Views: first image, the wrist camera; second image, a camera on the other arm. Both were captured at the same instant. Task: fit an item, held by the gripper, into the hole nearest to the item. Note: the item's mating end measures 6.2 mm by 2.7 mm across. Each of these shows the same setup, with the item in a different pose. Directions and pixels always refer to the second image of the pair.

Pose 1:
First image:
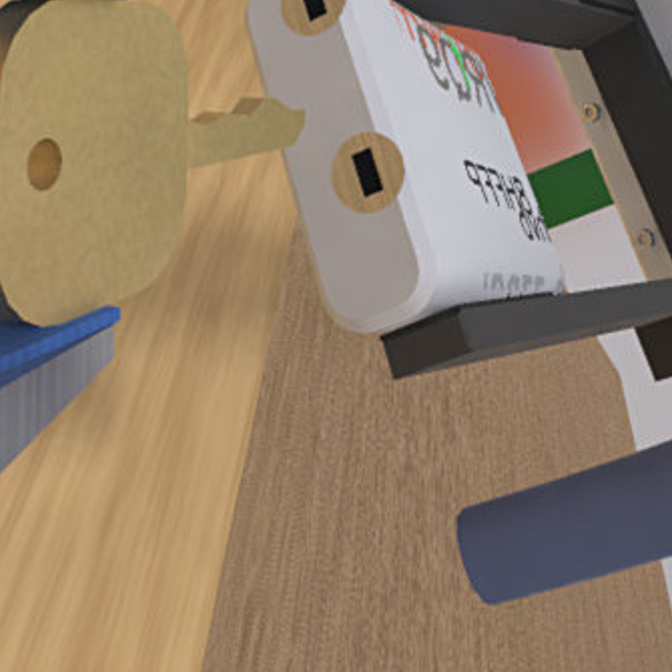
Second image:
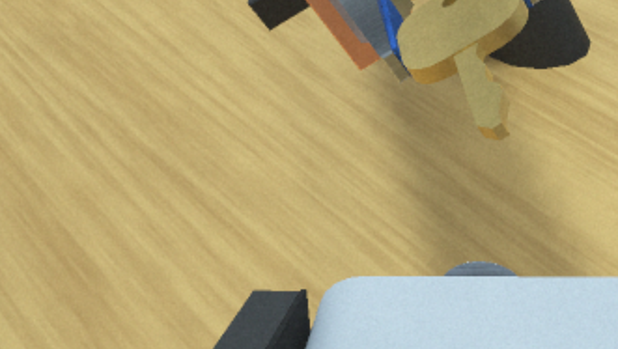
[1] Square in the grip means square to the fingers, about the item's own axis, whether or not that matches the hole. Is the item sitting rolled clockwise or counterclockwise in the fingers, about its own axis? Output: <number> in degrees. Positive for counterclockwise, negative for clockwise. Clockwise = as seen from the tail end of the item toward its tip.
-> 0.0
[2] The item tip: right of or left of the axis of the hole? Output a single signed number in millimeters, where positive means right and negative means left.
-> 0.2
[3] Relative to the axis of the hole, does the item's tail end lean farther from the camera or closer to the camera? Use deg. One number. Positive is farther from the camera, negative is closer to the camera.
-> 2.4
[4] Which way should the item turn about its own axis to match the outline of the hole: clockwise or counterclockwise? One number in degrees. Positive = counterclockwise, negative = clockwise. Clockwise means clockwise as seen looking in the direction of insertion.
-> 26.8
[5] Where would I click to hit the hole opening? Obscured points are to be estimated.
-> [481, 296]
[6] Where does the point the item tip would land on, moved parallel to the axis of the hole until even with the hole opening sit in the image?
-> [486, 261]
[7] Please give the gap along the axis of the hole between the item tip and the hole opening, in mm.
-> 31.0 mm

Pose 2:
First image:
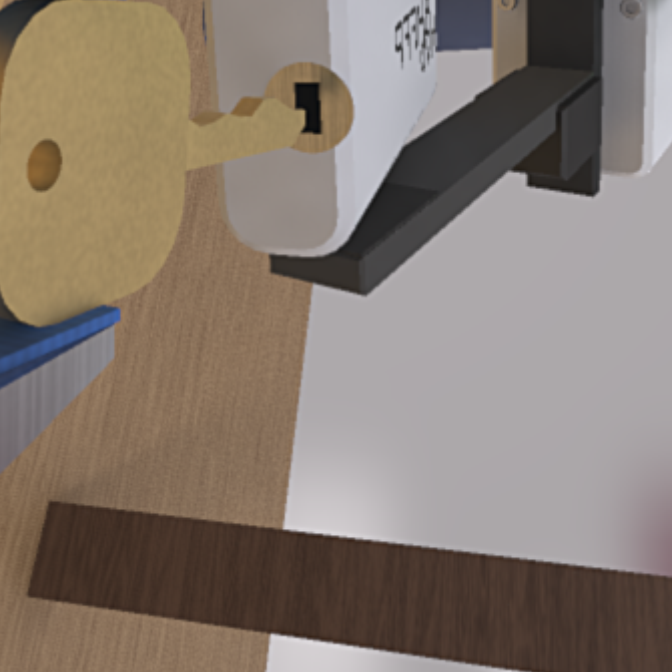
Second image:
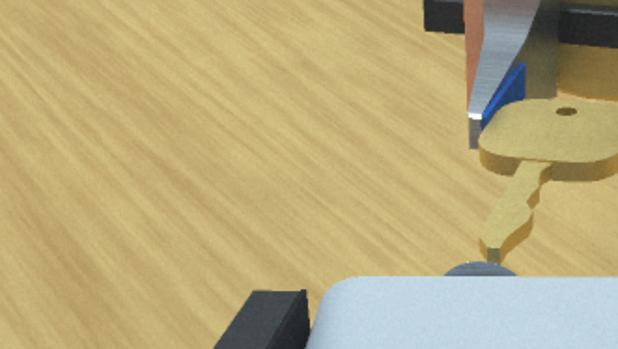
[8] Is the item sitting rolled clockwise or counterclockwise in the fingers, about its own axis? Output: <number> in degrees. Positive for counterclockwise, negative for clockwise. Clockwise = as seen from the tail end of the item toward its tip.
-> -1.9
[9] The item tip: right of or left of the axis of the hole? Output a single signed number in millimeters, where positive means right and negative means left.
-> 1.1
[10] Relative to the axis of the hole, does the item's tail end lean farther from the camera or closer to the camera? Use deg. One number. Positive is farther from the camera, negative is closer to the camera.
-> 6.6
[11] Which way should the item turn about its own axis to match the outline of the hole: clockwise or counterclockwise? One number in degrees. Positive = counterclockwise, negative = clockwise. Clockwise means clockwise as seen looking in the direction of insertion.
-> 1.9
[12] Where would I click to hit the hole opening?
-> [481, 296]
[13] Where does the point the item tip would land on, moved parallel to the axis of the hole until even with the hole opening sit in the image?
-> [490, 292]
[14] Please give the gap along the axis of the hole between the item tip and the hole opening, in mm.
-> 7.5 mm

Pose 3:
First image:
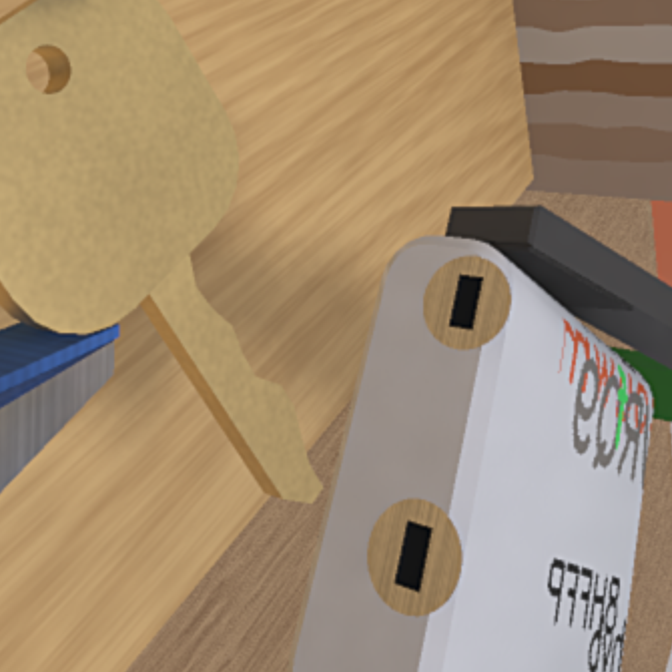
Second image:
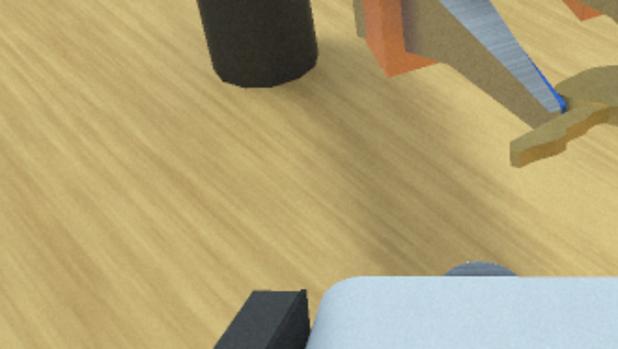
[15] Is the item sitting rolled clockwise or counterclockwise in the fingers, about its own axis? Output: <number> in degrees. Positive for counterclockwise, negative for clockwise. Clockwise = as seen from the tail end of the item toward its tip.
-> 17.5
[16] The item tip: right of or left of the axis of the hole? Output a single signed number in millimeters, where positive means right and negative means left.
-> 3.0
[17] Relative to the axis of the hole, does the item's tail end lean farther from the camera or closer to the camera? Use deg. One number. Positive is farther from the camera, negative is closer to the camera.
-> 9.8
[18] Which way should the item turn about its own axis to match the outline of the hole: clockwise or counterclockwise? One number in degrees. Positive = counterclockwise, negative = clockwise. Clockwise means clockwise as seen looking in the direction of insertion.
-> 3.0
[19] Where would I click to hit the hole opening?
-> [481, 296]
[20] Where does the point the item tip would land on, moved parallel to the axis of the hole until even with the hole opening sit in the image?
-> [505, 283]
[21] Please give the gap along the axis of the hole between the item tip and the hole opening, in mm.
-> 28.9 mm

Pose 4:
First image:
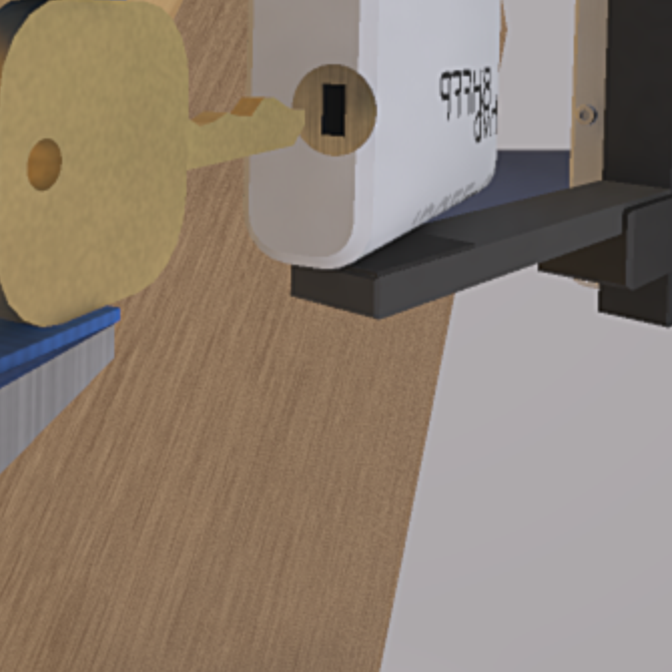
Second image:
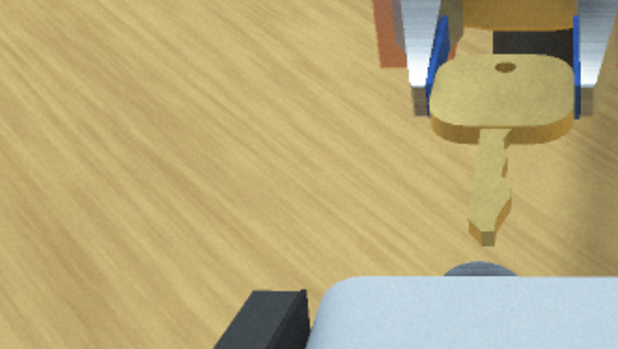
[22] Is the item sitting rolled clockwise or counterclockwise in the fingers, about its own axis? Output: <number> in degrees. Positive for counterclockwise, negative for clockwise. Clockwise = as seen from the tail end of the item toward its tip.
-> 0.0
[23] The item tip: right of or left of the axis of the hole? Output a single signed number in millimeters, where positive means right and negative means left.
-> 0.0
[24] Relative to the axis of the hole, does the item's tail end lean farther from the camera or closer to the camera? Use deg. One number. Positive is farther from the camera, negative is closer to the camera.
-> 0.0
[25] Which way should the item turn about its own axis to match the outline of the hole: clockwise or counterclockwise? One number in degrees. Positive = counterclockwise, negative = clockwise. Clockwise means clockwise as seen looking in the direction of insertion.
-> 0.0
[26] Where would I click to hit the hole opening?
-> [481, 296]
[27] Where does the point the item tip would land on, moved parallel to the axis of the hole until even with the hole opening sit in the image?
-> [481, 296]
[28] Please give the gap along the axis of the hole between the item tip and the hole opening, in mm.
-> 12.0 mm

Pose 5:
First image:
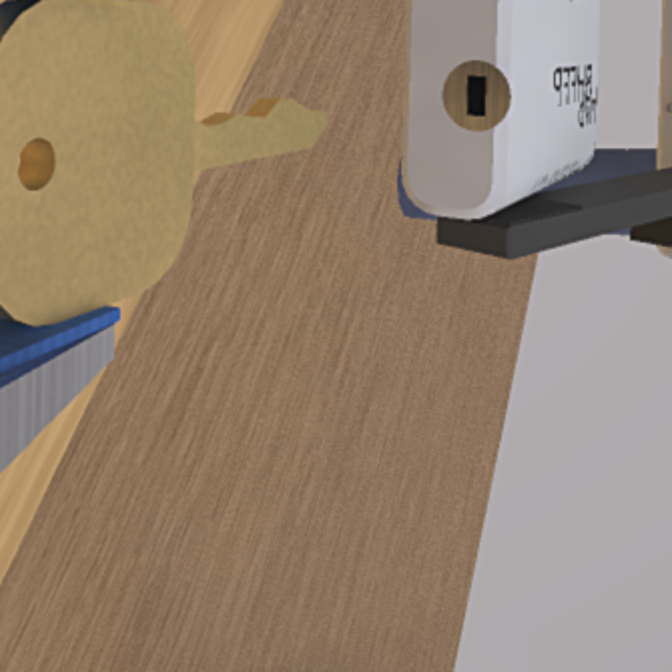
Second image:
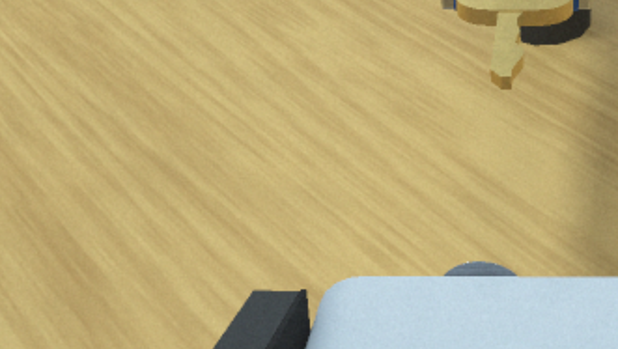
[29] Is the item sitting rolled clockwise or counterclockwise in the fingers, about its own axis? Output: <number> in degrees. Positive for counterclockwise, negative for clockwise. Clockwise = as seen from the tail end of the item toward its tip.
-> 0.0
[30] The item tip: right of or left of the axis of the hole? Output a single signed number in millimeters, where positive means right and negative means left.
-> 0.2
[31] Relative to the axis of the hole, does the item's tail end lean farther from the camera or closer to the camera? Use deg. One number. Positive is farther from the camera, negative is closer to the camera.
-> 0.0
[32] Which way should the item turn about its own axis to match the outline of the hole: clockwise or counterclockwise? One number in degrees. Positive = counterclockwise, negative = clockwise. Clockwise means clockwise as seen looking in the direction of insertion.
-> 0.0
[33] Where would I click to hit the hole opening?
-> [481, 296]
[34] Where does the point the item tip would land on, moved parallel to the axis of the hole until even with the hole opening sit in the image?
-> [483, 297]
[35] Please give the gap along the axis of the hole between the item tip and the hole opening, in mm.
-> 57.3 mm
